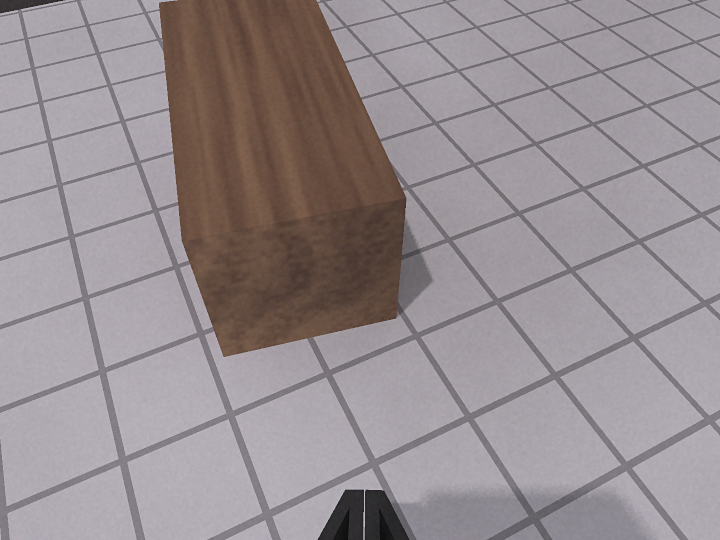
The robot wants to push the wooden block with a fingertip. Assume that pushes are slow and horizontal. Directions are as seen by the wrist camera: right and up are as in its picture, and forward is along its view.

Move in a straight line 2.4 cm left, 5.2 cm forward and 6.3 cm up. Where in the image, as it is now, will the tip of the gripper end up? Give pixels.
(267, 174)

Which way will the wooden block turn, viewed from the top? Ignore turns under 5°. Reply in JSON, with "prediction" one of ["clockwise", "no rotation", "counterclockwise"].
{"prediction": "no rotation"}

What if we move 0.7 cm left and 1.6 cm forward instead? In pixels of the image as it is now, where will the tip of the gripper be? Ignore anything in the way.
(327, 469)
